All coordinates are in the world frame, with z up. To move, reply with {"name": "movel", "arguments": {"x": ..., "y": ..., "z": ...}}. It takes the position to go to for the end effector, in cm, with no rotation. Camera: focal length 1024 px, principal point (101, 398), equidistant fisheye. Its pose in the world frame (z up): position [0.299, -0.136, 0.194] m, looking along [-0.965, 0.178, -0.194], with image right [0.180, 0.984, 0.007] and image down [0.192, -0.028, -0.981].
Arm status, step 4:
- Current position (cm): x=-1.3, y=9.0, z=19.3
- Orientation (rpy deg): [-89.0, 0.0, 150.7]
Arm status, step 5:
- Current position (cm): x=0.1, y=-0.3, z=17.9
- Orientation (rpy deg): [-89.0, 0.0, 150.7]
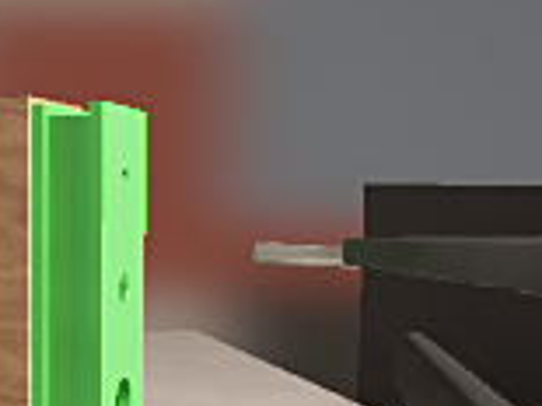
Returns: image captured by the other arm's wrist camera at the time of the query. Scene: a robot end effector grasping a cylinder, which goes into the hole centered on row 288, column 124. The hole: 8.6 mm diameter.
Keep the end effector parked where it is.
{"name": "movel", "arguments": {"x": 0.1, "y": -0.3, "z": 17.9}}
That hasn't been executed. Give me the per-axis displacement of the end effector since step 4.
x=1.4, y=-9.3, z=-1.4
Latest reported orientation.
[-89.0, 0.0, 150.7]
